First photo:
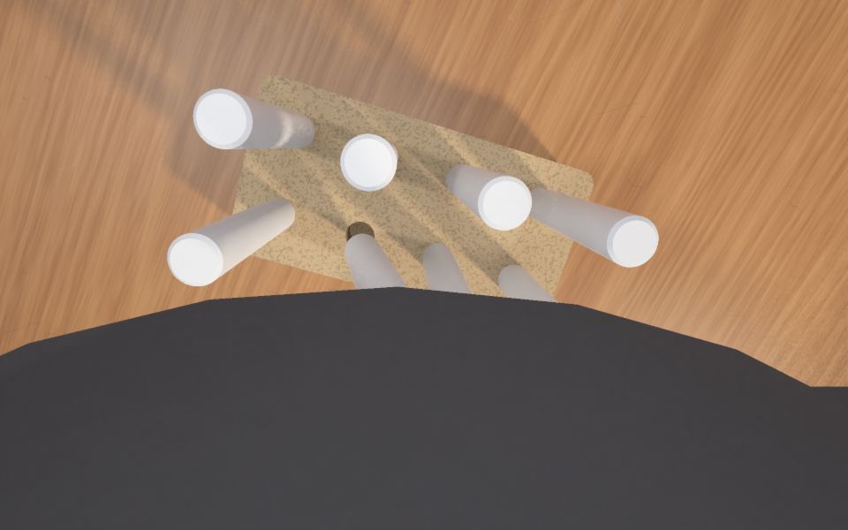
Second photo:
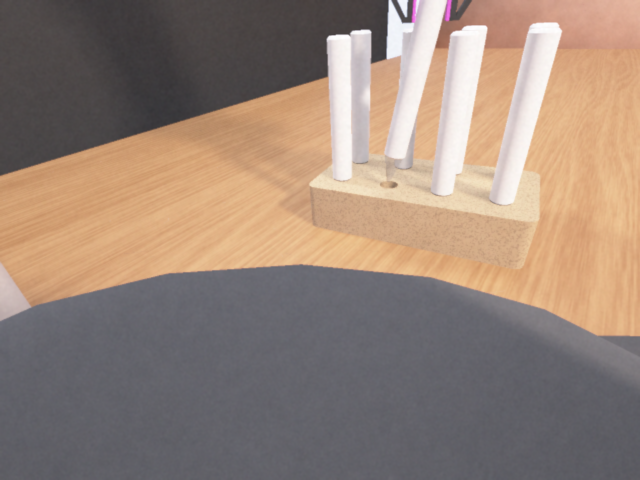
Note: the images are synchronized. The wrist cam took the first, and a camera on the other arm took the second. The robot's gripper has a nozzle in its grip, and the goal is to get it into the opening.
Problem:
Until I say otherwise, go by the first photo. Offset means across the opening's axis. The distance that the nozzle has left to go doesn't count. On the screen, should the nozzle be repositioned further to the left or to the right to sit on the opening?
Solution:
It should be repositioned further to the right.
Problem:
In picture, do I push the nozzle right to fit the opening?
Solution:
Yes
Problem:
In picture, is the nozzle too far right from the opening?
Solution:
No
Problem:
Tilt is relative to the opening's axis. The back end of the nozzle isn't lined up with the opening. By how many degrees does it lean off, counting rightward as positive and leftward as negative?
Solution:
+10°
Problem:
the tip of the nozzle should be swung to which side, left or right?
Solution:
right
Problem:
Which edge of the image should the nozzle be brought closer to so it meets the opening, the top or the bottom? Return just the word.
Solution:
top
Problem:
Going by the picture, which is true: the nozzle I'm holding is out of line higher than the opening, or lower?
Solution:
lower
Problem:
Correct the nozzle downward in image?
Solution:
No
